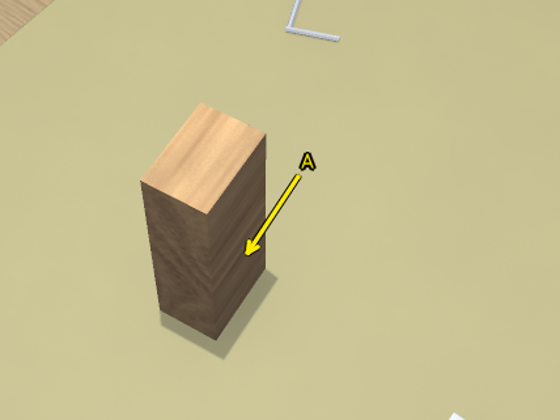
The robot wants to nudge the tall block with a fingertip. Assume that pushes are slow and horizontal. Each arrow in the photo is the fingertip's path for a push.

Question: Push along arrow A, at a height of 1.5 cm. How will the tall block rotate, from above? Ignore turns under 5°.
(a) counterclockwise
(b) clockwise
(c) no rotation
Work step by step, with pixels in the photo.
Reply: The push goes from (298, 176) to (247, 252).
In the photo, it goes mostly down.
The center of mass is at (208, 228). Projected to the push's height, it's at (211, 273).
The push's line passes right of the center of mass.
Pushing down, right of the center of mass, turns it clockwise.
Answer: b
